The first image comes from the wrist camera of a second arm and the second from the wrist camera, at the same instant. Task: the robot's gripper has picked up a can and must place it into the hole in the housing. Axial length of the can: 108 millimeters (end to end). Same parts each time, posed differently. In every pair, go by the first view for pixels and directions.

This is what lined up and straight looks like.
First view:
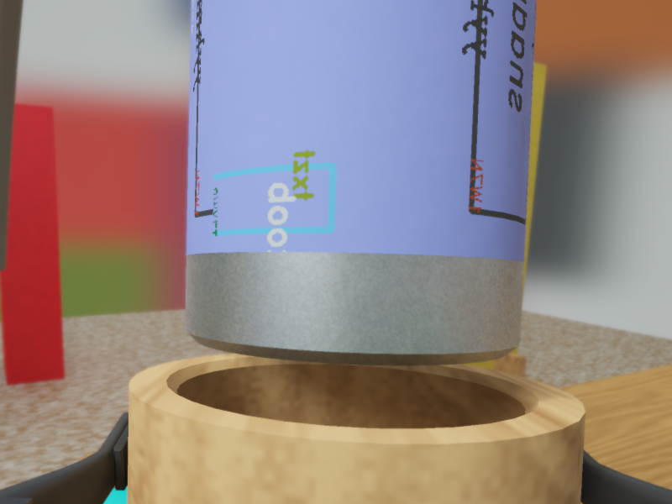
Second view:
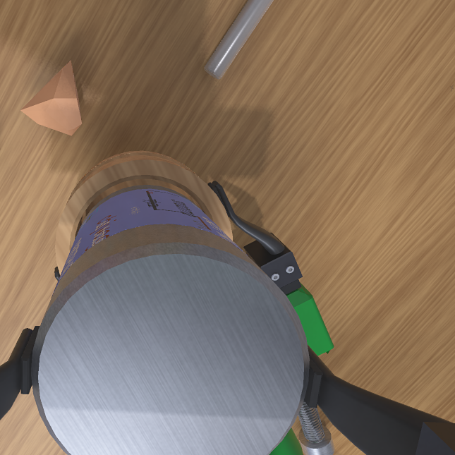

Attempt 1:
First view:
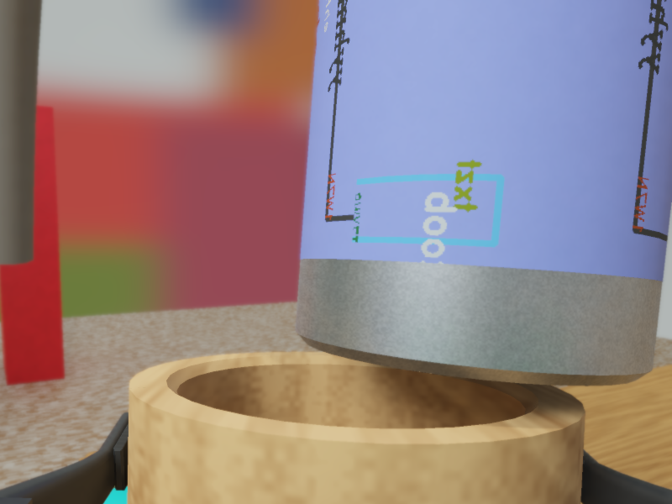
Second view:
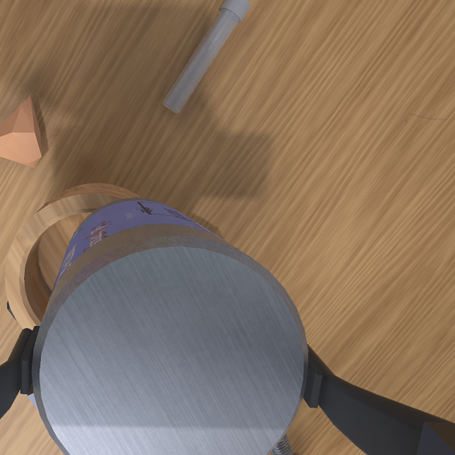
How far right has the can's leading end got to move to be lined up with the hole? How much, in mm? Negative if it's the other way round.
-21.3

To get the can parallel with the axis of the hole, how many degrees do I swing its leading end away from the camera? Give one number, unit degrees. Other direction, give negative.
0.0
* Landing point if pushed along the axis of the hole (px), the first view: (454, 384)
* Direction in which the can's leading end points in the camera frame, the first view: [-0.07, 1.00, 0.06]

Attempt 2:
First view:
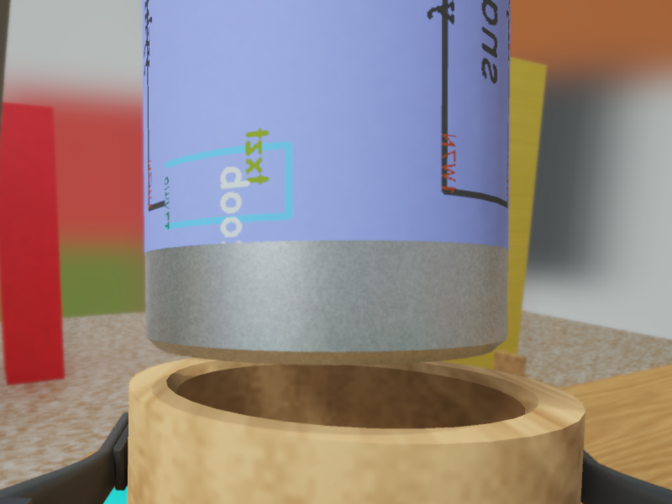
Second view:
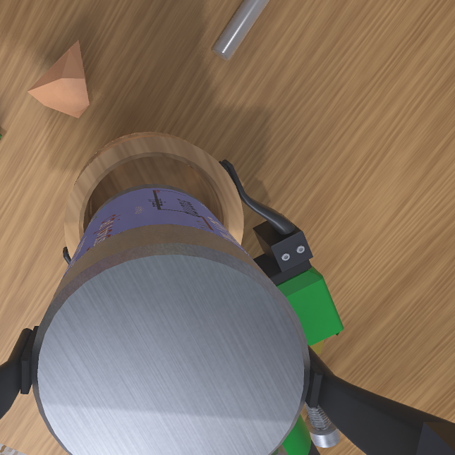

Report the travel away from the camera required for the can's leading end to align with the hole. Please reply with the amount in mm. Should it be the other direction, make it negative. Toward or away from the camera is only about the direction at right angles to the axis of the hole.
8.5

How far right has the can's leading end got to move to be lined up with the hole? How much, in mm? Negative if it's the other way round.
4.7

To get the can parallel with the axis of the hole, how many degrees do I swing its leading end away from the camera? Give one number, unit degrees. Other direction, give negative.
0.8
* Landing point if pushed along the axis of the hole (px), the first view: (319, 387)
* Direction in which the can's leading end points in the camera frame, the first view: [0.00, 1.00, 0.03]

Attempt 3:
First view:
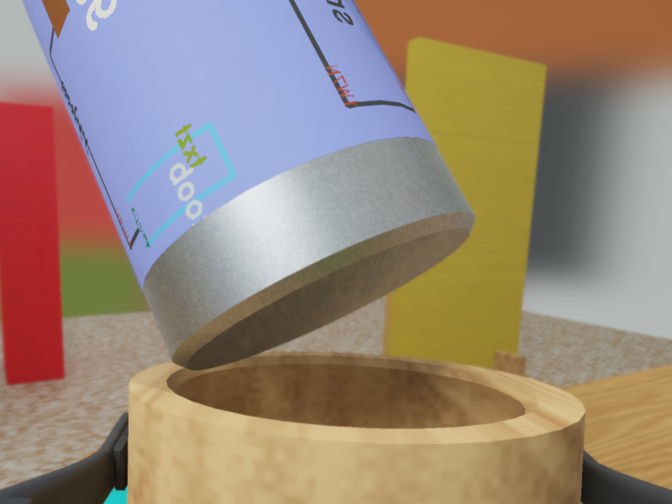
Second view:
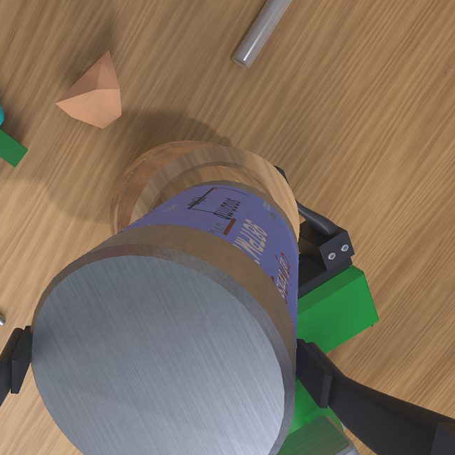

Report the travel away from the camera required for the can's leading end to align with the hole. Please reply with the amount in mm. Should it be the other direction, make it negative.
1.7

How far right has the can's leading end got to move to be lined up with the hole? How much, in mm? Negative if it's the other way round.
3.8

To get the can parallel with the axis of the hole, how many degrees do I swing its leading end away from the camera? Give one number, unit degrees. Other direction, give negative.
11.2
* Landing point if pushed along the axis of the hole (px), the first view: (324, 380)
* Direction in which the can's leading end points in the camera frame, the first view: [0.41, 0.89, -0.19]

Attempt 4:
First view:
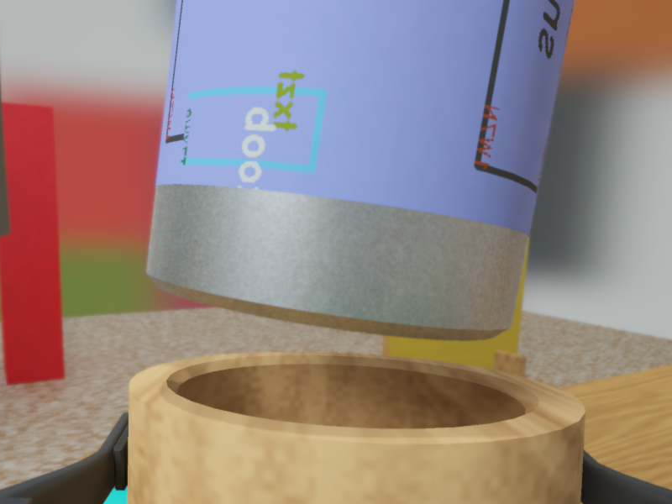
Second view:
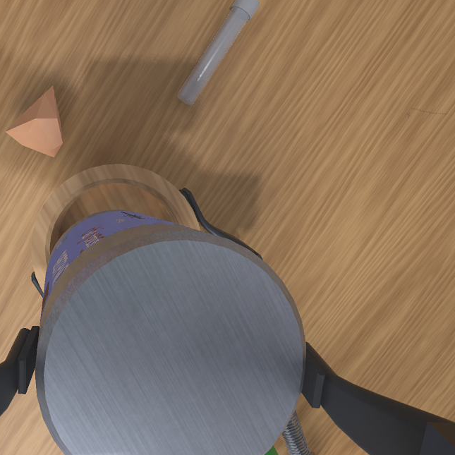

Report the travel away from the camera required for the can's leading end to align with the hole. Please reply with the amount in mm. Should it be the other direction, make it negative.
9.9

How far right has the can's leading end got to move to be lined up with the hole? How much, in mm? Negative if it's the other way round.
4.7

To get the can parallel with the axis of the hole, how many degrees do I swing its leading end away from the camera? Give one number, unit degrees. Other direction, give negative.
-3.2
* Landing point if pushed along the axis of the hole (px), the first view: (319, 388)
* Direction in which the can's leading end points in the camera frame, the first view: [-0.14, 0.98, 0.11]

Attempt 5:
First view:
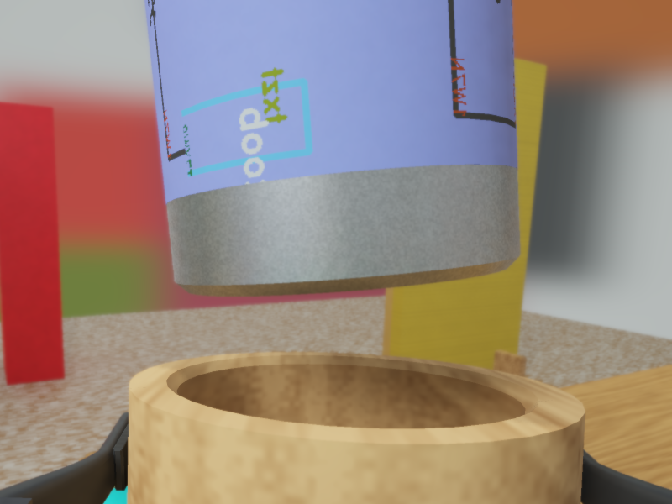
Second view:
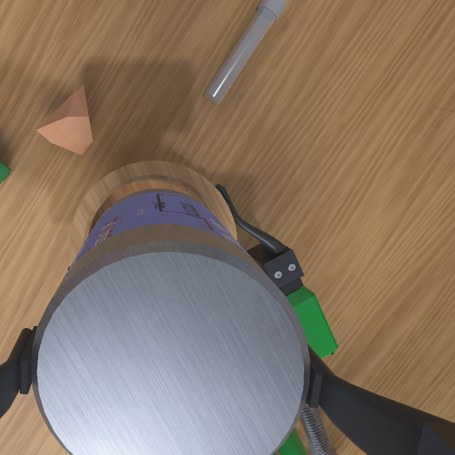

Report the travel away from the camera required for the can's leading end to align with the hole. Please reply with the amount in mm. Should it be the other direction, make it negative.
3.0

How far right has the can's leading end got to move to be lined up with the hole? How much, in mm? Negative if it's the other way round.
1.3

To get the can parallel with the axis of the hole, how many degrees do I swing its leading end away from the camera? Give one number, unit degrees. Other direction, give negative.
-4.7
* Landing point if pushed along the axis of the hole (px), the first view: (337, 382)
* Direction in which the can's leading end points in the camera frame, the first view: [0.09, 0.99, 0.11]
